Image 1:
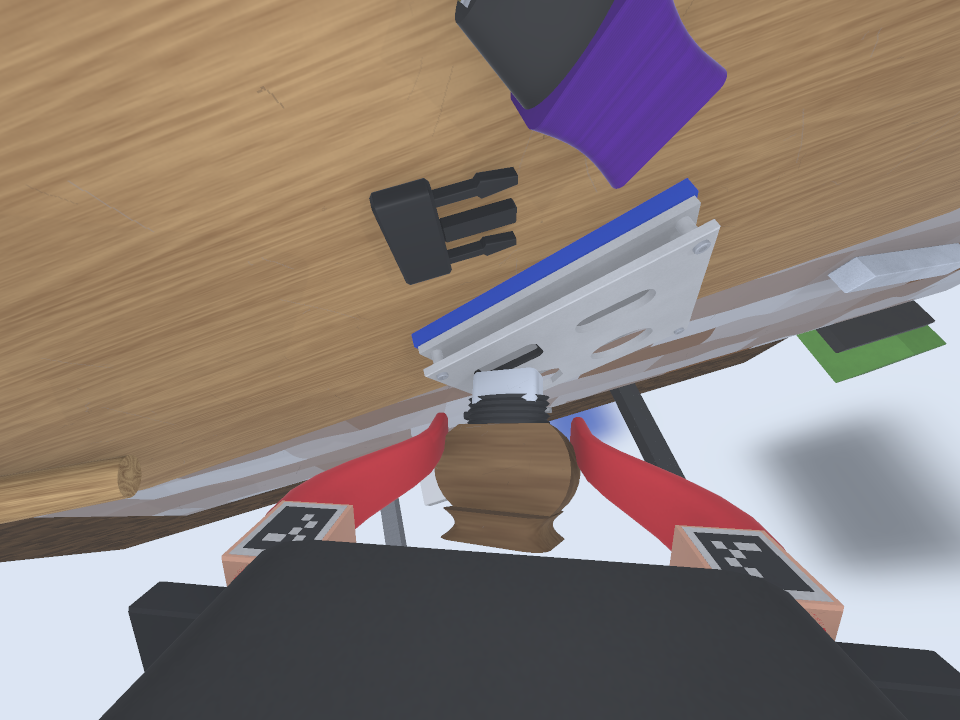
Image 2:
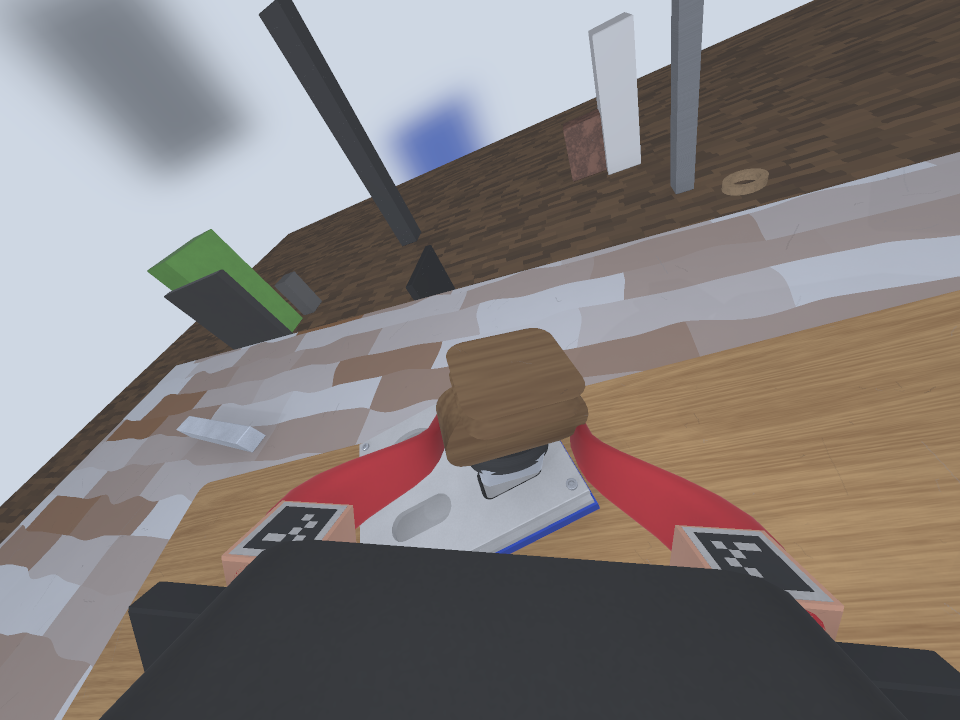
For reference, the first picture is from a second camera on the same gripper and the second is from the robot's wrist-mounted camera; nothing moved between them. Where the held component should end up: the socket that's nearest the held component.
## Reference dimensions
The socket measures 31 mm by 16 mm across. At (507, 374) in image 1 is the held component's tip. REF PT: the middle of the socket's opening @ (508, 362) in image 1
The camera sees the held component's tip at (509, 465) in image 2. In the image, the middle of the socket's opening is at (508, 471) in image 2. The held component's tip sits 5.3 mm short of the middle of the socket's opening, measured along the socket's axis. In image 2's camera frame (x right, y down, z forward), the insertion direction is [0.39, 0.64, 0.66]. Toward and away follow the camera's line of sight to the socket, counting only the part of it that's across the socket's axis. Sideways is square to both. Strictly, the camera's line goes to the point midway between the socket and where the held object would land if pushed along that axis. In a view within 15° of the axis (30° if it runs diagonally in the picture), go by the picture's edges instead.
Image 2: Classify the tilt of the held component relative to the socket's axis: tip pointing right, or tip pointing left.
Left
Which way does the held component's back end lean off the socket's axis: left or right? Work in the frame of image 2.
Right
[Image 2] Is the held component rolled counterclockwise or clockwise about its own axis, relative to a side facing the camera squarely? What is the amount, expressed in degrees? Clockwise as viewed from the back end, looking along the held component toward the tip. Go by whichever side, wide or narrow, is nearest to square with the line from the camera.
Counterclockwise, 21°
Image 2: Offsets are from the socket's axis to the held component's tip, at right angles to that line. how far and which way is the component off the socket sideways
2.0 mm right
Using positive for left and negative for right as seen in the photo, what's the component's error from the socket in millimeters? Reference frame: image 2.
-2.0 mm
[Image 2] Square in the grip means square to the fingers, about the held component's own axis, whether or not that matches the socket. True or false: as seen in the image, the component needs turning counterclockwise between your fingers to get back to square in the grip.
False
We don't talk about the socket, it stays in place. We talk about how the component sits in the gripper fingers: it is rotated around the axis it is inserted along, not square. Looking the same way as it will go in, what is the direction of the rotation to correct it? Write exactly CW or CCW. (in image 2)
CW
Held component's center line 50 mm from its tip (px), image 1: (505, 489)
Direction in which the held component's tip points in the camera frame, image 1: [0.05, -0.94, 0.33]
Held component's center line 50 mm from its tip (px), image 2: (510, 400)
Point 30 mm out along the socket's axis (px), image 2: (486, 443)
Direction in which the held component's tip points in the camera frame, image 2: [0.05, 0.74, 0.68]
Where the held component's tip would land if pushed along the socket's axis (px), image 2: (512, 470)
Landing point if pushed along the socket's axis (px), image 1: (504, 364)
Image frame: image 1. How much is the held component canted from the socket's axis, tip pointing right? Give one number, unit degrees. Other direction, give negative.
20
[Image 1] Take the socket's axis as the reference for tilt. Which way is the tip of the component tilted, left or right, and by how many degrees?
Right, 20 degrees
